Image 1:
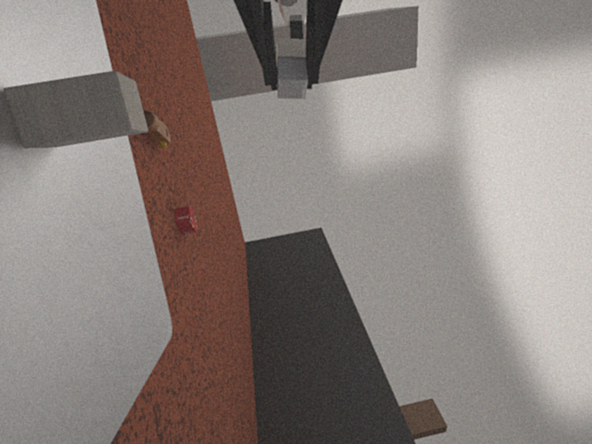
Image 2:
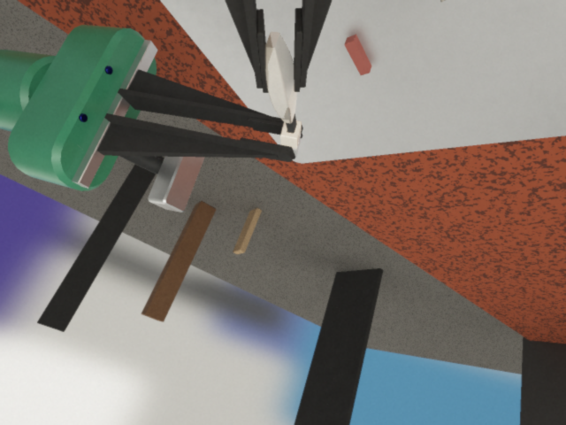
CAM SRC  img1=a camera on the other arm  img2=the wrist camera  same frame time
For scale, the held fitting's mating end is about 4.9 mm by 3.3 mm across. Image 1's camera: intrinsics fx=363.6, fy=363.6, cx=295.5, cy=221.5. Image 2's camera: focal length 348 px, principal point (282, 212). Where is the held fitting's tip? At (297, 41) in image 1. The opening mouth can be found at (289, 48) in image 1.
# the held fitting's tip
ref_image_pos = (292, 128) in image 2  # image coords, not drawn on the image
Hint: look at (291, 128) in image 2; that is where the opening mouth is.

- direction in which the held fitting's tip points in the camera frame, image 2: [0.15, 0.33, 0.93]
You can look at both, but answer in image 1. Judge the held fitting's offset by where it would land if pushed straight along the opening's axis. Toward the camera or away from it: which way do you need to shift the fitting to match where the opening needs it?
Toward
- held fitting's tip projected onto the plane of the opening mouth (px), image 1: (297, 51)
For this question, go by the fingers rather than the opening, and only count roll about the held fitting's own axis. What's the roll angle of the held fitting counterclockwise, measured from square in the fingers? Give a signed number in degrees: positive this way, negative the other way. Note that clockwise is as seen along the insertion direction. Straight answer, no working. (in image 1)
-17
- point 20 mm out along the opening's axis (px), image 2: (291, 104)
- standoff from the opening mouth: 5.8 mm
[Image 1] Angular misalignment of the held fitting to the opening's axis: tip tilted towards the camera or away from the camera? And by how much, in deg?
away, 8 degrees
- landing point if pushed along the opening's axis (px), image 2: (292, 134)
